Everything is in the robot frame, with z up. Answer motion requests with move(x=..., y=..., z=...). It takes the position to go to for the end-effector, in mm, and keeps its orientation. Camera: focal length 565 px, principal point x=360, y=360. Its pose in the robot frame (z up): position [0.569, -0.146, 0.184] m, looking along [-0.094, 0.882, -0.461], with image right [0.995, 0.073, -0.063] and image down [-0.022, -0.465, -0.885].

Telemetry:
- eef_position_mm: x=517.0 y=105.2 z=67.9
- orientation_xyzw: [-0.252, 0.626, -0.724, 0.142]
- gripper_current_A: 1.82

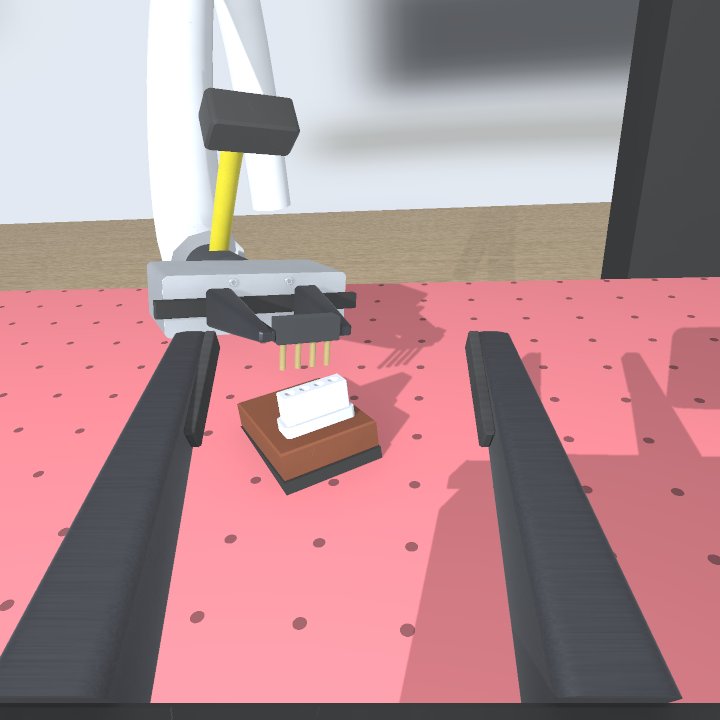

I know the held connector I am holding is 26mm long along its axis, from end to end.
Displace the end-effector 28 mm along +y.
move(x=517.0, y=133.2, z=67.9)
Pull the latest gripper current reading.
1.82 A
